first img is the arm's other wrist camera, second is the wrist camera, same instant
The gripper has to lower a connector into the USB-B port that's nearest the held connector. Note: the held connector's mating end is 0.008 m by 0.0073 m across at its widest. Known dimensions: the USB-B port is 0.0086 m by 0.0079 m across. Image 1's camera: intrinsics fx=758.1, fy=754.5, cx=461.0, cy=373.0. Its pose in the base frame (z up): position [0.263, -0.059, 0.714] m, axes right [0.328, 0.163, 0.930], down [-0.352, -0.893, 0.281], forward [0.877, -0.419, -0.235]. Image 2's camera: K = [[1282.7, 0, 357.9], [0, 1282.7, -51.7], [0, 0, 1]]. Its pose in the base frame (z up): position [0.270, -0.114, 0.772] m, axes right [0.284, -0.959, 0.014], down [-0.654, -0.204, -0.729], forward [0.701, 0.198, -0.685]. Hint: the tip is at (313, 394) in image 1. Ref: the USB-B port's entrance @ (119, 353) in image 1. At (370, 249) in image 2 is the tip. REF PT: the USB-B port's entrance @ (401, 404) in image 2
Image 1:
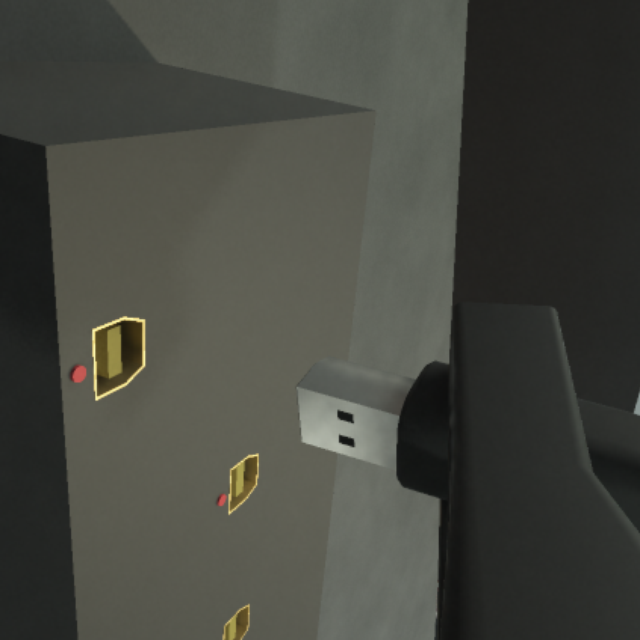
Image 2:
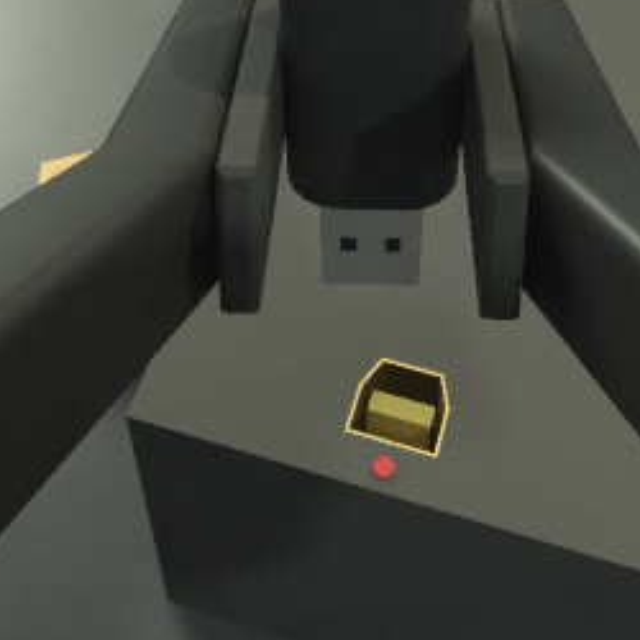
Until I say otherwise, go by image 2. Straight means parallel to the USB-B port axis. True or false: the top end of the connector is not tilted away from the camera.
False
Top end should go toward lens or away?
toward
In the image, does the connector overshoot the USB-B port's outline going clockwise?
No.
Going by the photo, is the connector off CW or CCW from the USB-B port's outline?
It's off 15° CCW.
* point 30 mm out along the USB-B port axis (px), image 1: (341, 427)
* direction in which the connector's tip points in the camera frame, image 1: [-0.94, -0.25, 0.21]
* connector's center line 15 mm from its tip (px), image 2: (373, 132)
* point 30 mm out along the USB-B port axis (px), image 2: (415, 228)
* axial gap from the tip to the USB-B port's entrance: 26.7 mm
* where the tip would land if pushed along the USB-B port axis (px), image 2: (365, 402)
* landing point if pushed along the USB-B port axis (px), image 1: (114, 329)
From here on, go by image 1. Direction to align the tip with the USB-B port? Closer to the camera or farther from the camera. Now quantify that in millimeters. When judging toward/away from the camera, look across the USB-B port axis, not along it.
2.6 mm farther
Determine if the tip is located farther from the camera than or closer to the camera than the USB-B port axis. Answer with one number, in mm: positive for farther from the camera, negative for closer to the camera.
-2.6
